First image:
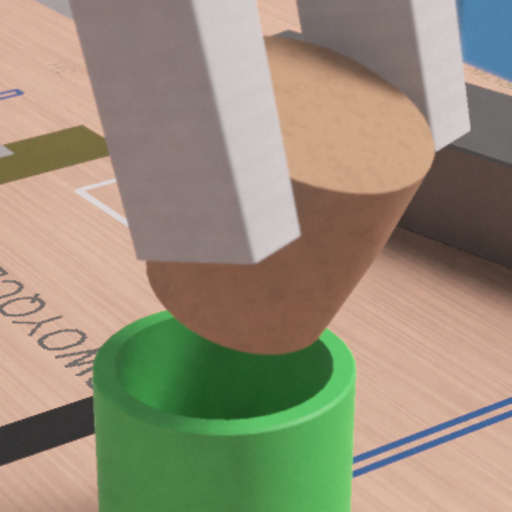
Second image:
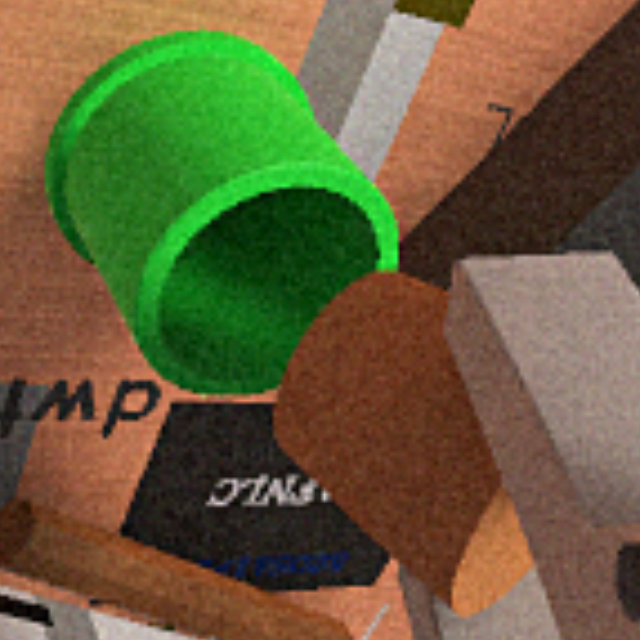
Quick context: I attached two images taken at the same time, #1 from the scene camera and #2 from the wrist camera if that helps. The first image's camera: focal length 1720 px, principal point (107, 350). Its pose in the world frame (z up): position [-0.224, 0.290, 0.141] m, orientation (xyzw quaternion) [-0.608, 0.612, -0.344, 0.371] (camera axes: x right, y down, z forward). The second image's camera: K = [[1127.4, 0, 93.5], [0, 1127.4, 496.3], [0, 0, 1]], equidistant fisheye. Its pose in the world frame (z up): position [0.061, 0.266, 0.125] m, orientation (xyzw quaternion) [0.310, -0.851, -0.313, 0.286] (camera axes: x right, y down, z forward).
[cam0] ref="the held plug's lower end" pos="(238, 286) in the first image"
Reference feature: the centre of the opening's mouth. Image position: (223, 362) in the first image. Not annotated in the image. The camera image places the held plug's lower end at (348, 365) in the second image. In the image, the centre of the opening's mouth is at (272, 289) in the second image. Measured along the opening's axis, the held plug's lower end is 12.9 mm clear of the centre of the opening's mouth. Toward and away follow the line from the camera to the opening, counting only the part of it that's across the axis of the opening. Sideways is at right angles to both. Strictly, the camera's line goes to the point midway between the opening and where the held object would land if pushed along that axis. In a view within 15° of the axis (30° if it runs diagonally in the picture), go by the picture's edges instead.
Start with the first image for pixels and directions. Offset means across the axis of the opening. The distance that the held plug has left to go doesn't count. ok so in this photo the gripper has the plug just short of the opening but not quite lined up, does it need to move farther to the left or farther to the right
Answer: farther to the left

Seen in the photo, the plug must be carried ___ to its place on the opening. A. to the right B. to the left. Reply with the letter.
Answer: B

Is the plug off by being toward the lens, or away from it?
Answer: Toward the lens, 3.8 mm.

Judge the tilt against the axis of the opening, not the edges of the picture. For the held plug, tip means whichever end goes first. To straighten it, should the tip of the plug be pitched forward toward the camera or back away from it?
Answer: The tip should be pitched forward toward the camera.

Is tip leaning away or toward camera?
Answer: away

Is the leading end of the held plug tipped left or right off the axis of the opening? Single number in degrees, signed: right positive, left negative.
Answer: -18

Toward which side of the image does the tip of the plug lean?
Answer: Left
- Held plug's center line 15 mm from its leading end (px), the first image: (278, 192)
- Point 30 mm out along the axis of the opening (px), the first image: (222, 145)
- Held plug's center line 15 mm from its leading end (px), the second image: (453, 436)
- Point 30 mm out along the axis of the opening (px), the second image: (391, 469)
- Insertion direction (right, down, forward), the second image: [-0.29, -0.71, 0.64]
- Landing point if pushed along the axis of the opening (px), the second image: (300, 295)
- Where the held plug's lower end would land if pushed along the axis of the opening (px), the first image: (238, 377)
